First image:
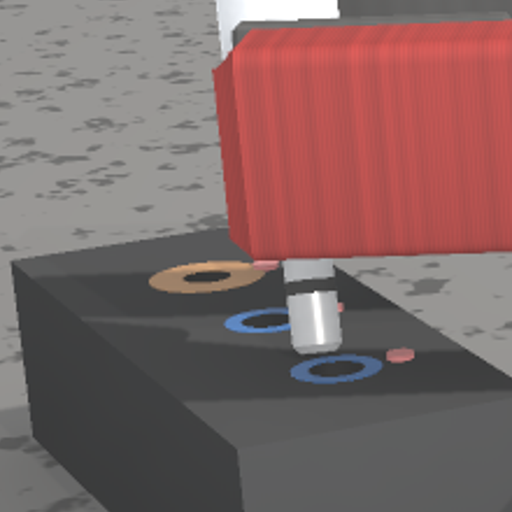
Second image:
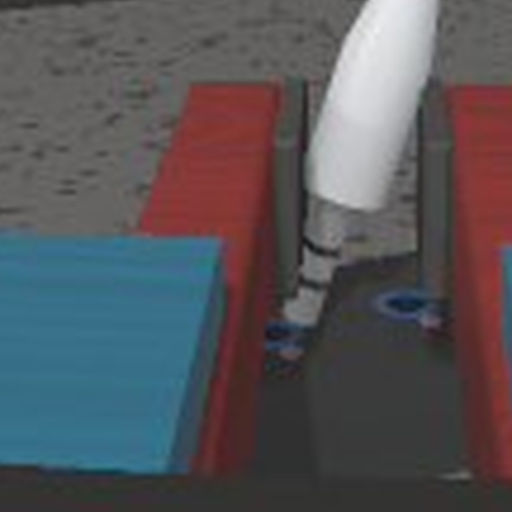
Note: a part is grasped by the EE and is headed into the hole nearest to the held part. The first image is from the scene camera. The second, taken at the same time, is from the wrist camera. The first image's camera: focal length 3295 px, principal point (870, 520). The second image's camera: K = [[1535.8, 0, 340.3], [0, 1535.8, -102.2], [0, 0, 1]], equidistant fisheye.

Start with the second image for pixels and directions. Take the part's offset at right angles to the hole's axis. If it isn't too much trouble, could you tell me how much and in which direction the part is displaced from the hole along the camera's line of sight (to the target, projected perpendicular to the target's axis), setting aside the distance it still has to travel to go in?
1.5 mm away from the camera
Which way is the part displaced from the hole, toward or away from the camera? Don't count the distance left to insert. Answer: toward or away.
away
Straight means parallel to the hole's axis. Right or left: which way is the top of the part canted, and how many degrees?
Right, 18 degrees
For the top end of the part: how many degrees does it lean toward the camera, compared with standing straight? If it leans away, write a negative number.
-4°
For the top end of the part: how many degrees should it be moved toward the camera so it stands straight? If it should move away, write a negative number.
+4°
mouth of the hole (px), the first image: (336, 369)
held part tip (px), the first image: (318, 352)
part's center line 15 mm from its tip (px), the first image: (293, 144)
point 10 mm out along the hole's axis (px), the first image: (323, 232)
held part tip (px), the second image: (297, 321)
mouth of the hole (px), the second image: (269, 333)
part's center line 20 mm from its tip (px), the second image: (361, 133)
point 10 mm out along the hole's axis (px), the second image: (268, 238)
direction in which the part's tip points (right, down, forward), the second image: [-0.31, 0.95, 0.09]
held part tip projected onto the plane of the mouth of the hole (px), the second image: (297, 326)
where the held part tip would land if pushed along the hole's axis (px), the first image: (319, 359)
